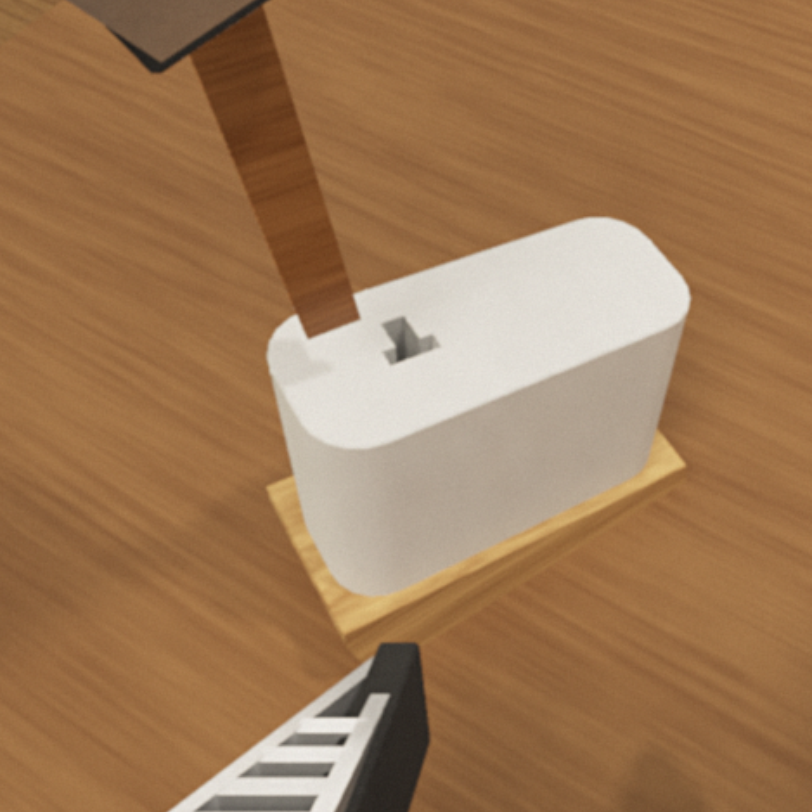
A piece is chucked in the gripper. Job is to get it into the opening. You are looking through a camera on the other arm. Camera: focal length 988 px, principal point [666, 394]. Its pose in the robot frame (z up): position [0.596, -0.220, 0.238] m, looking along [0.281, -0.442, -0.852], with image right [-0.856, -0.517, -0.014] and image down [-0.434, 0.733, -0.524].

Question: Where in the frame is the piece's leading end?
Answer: [325, 310]
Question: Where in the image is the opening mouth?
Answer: [404, 337]
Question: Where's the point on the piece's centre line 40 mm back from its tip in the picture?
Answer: [250, 106]
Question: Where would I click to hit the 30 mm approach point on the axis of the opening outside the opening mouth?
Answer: [395, 195]
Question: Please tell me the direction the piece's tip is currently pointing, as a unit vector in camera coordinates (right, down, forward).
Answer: [-0.09, 0.49, 0.87]
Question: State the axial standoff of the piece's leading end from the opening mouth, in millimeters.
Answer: 14 mm
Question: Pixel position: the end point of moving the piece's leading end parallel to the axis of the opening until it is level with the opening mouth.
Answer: [334, 370]
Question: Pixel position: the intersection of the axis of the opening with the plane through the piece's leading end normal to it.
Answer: [400, 276]
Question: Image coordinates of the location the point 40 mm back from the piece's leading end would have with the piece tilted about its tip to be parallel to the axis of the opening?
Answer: [289, 72]
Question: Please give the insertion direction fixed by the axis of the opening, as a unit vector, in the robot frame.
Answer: [0.09, 0.20, -0.98]
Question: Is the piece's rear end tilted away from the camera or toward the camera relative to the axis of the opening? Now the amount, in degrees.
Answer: toward, 8 degrees
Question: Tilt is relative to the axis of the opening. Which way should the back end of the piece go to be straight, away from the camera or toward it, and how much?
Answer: Away from the camera, 8 degrees.
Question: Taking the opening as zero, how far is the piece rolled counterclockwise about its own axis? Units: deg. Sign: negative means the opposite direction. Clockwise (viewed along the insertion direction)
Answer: -4
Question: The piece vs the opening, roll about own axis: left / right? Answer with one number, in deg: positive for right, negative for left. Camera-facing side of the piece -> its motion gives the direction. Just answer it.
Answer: -4
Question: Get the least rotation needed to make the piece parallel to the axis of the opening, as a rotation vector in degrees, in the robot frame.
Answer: [10, 1, 1]
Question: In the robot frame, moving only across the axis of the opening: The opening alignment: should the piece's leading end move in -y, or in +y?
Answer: -y
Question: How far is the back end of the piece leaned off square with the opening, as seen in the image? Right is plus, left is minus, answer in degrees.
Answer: -6°
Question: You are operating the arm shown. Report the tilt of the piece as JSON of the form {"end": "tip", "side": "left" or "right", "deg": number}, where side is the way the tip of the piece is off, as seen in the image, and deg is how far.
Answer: {"end": "tip", "side": "right", "deg": 6}
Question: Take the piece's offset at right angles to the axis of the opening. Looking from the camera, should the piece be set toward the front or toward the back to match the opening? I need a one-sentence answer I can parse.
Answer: It should be set toward the back.
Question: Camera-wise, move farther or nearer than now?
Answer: Farther
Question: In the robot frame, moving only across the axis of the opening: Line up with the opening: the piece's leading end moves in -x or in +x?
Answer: -x
